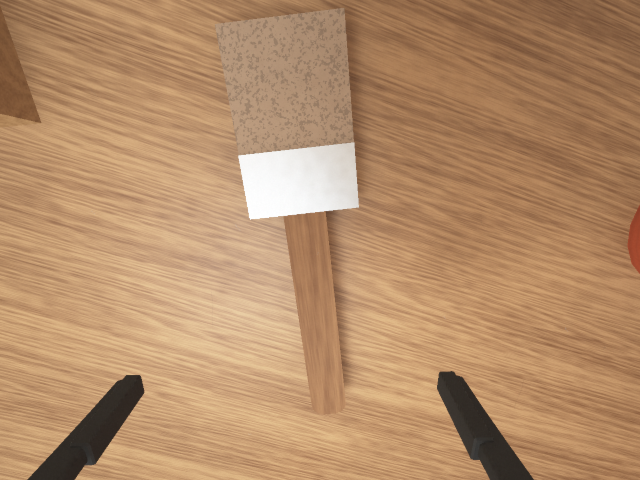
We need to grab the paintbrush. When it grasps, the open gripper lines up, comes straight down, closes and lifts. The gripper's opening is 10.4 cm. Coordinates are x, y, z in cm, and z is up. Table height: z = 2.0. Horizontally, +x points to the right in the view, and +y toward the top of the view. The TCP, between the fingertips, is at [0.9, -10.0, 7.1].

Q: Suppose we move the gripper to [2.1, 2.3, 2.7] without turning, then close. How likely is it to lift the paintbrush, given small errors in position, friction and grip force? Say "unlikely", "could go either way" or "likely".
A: could go either way

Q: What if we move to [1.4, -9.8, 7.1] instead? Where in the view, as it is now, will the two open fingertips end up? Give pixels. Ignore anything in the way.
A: [156, 377] and [451, 373]

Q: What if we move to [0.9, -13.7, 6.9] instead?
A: [162, 455] and [424, 452]
